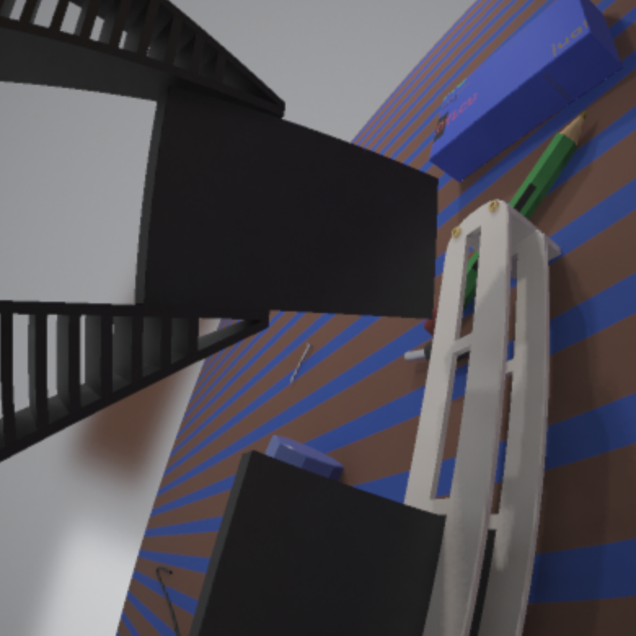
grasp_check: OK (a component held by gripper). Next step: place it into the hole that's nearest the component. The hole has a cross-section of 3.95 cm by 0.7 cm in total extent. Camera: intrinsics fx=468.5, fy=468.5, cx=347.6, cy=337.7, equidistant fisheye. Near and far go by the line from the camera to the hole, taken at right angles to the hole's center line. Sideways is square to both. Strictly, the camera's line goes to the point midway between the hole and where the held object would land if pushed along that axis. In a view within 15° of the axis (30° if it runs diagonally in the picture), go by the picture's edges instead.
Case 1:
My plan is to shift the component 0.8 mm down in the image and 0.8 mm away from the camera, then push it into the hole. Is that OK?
Not yet. Tilt the component's rear end 12° up in the image and 29° away from the camera, pivoting on its tip. Roll it 21° counterclockwise, as seen from its rear end. Then make that move, and guide it straight in.

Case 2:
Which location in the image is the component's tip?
[427, 247]

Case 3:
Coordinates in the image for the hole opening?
[469, 278]

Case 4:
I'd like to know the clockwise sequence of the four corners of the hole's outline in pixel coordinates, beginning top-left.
[466, 235], [481, 225], [472, 332], [454, 341]

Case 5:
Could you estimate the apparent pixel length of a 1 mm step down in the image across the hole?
3.5

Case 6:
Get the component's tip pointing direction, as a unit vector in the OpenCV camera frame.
[0.73, 0.01, 0.68]

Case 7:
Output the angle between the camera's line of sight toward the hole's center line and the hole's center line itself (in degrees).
60°

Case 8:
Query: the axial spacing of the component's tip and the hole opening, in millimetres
16.6 mm

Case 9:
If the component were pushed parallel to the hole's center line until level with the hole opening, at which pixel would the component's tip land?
[471, 277]
